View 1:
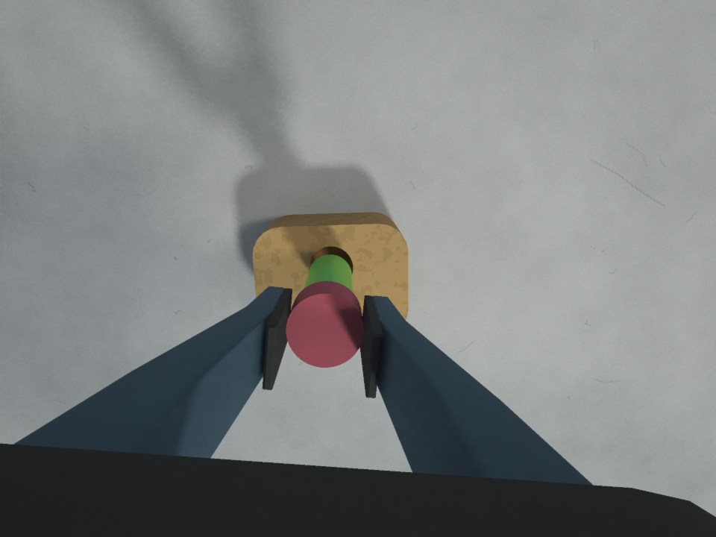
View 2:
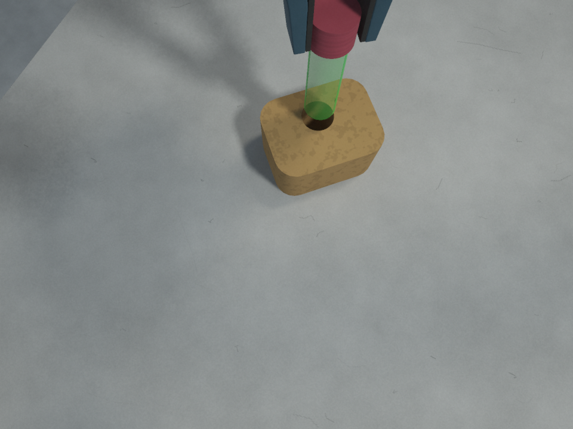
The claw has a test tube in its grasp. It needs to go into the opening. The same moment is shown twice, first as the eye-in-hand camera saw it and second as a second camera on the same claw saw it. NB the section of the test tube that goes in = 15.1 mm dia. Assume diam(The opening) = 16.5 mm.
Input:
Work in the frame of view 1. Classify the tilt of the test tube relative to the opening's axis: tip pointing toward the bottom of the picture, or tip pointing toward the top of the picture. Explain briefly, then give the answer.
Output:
Tip at (330, 275)
50 mm back along its center line: (326, 318)
If it were straight, that would be at (325, 325)
The difference has a component of 7.1 px toward the top of the picture
At about 3.72 px/mm, that's 7.1 / 3.72 = 1.9 mm
Its back end leans asin(1.9 / 50) = 2° that way, so its tip points toward the bottom of the picture
=> Down
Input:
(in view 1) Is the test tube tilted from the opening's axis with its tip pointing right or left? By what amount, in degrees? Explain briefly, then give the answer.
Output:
Tip at (330, 275)
50 mm back along its center line: (326, 318)
If it were straight, that would be at (325, 325)
The difference has a component of 0.7 px right
At about 3.95 px/mm, that's 0.7 / 3.95 = 0.2 mm
Its back end leans asin(0.2 / 50) = 0° that way
=> 0°
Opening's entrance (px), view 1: (330, 268)
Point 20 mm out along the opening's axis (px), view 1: (329, 282)
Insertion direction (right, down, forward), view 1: [-0.03, -0.24, 0.97]
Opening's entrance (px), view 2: (317, 115)
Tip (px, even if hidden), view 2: (319, 107)
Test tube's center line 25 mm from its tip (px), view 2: (324, 75)
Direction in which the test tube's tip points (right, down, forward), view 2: [0.00, 0.28, 0.96]
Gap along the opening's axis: 9.2 mm
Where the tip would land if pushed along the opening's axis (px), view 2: (317, 116)
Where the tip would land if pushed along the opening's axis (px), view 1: (330, 268)
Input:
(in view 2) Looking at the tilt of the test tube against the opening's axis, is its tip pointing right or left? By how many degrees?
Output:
1° right
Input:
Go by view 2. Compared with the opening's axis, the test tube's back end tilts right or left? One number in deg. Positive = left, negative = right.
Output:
1
